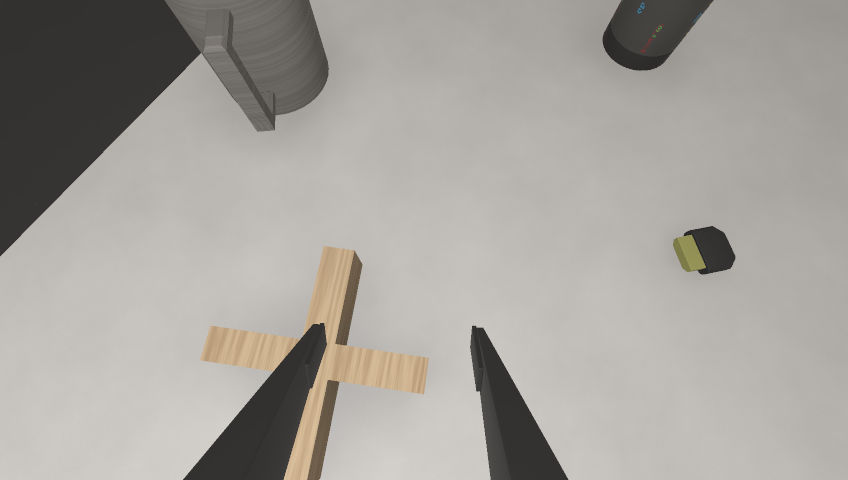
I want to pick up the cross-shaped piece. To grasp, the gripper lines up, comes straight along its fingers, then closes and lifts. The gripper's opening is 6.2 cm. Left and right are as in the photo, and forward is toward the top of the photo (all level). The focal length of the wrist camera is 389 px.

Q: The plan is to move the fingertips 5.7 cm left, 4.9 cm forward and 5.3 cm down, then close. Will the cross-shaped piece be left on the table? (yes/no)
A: no
